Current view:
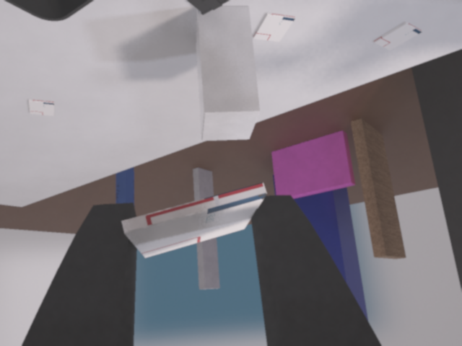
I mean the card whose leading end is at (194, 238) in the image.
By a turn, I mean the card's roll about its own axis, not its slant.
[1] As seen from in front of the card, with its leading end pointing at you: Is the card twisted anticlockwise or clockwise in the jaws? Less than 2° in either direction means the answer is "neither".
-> Clockwise
